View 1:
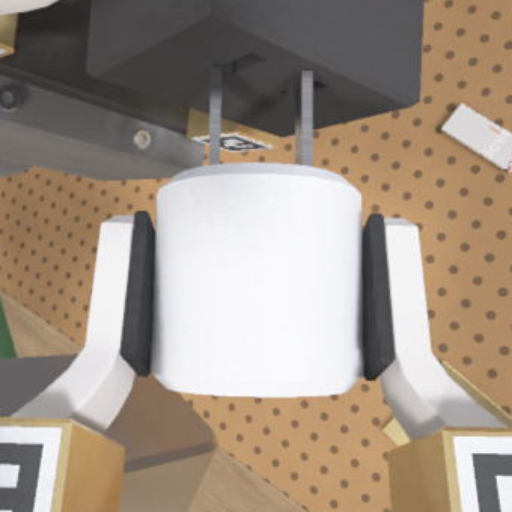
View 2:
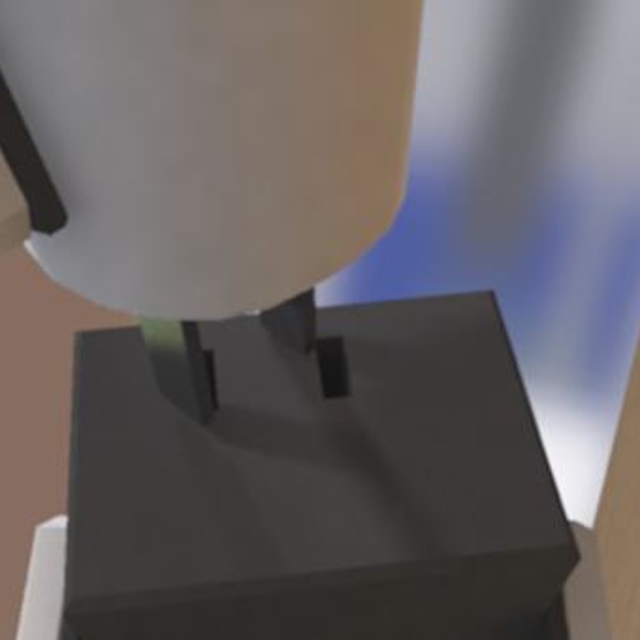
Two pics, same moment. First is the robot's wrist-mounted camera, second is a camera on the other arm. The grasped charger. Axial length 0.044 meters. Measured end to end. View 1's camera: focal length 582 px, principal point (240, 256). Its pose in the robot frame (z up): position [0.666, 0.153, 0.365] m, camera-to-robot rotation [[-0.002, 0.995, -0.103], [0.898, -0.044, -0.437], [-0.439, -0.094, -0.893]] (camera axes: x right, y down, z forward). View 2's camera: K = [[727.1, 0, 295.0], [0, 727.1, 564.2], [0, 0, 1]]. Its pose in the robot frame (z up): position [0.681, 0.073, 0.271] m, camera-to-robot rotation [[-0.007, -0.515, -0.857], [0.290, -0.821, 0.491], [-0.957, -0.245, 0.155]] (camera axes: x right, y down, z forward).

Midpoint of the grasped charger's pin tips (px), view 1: (260, 76)
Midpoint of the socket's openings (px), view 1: (273, 77)
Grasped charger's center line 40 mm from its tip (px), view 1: (256, 357)
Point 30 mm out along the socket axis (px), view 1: (261, 280)
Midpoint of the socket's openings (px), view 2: (267, 373)
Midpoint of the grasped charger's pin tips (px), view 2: (239, 373)
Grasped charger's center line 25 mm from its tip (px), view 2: (200, 87)
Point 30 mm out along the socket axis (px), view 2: (236, 20)
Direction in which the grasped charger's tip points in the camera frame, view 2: [0.04, 0.52, 0.85]
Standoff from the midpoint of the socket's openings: 0.6 mm
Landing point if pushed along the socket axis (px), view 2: (240, 377)
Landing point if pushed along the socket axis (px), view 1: (260, 72)

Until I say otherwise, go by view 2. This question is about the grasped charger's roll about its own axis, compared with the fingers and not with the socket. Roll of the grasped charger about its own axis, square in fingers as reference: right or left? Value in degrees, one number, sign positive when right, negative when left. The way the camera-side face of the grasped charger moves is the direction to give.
-5

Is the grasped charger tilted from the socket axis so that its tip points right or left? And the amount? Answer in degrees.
0°

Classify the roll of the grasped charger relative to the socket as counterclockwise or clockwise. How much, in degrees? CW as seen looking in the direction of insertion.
Counterclockwise, 38°

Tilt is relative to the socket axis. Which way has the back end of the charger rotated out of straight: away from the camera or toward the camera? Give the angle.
Away from the camera, 4°

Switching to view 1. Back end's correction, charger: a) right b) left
b

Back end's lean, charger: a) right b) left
a
